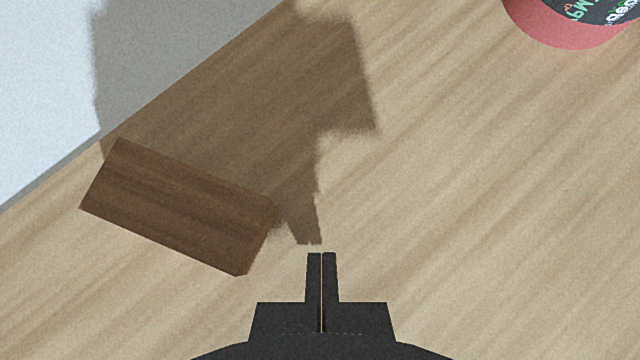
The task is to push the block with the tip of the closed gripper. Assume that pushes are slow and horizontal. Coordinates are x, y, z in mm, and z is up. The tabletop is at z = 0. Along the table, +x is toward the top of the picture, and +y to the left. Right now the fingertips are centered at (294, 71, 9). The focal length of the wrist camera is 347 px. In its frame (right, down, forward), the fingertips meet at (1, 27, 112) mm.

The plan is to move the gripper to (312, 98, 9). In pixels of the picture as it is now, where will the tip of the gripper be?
(240, 210)

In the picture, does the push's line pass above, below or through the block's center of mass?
Above it

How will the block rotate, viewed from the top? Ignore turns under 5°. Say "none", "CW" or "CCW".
CCW
